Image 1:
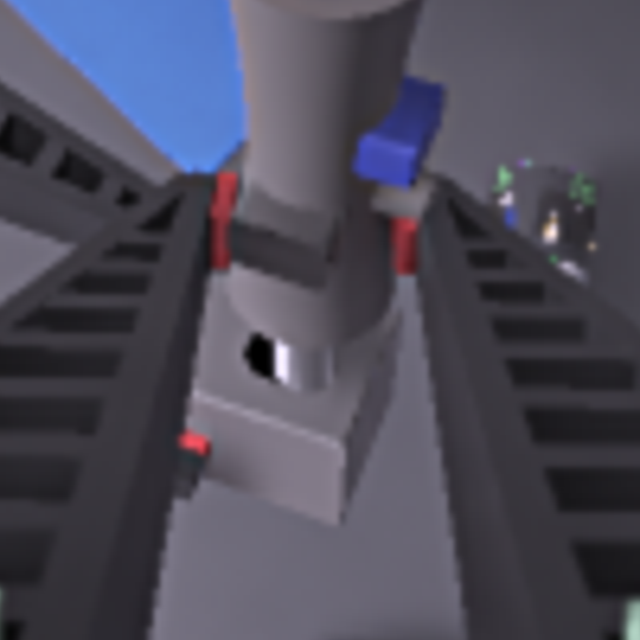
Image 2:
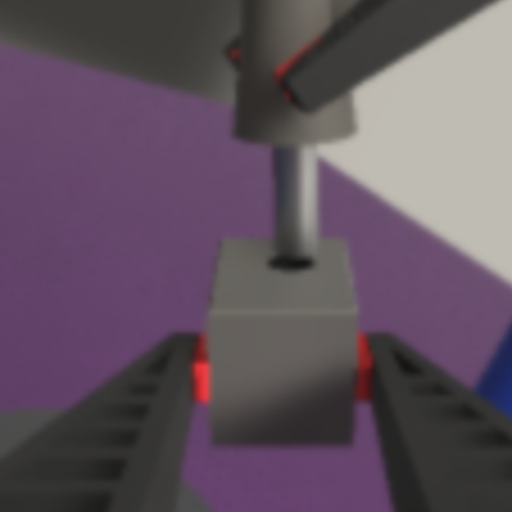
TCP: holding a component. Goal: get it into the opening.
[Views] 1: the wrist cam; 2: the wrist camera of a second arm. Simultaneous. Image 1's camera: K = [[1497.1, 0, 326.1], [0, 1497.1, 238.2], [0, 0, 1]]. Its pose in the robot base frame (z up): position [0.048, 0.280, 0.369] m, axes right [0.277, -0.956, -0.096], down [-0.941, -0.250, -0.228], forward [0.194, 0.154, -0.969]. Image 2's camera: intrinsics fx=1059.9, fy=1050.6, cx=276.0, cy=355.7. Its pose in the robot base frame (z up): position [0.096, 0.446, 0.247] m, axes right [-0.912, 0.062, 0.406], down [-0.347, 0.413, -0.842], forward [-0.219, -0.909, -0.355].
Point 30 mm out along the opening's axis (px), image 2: (292, 40)
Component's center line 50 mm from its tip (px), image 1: (323, 44)
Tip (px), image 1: (306, 370)
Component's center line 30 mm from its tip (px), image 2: (292, 34)
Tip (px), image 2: (296, 252)
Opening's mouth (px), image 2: (290, 263)

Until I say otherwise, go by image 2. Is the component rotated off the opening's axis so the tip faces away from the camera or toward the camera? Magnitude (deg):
0°
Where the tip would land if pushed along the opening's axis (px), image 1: (306, 371)
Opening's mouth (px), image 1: (275, 353)
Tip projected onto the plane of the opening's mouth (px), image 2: (296, 253)

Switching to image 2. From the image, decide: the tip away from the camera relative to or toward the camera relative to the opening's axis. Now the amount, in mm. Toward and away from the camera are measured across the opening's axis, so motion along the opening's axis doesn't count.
Away, 4 mm

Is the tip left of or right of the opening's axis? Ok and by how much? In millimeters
Right, 1 mm

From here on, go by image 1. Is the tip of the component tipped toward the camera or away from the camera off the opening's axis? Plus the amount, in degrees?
Toward, 1°

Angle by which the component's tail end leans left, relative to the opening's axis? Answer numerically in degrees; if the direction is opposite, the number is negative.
-1
